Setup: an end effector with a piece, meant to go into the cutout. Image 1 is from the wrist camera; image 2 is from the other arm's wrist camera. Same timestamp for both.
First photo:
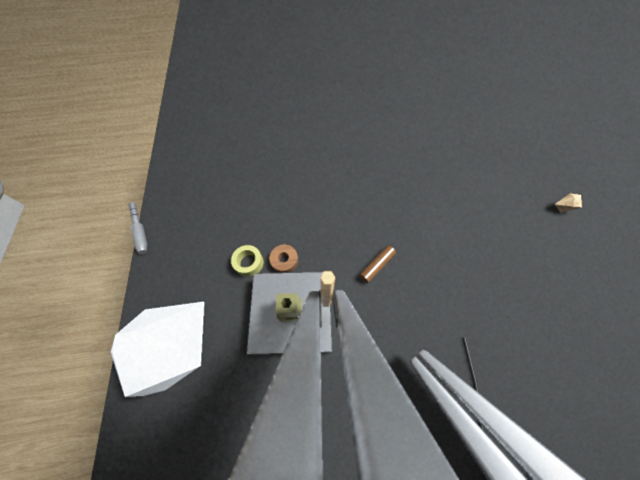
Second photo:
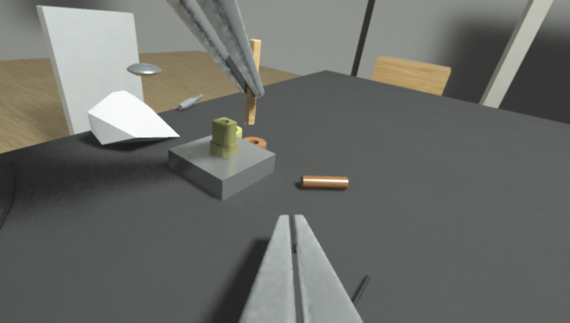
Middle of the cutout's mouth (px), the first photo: [286, 303]
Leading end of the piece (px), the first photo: [326, 302]
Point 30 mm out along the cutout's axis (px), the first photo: [280, 292]
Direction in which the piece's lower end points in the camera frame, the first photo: [0.00, 0.43, 0.90]
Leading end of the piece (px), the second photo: [249, 123]
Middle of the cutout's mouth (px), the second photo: [224, 121]
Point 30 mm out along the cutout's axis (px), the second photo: [225, 84]
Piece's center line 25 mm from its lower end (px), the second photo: [252, 89]
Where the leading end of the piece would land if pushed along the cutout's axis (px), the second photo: [248, 133]
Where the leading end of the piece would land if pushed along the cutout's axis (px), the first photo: [325, 304]
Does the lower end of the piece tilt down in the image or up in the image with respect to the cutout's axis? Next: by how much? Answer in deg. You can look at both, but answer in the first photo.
0°
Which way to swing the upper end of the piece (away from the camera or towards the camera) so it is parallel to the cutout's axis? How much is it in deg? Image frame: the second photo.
0°
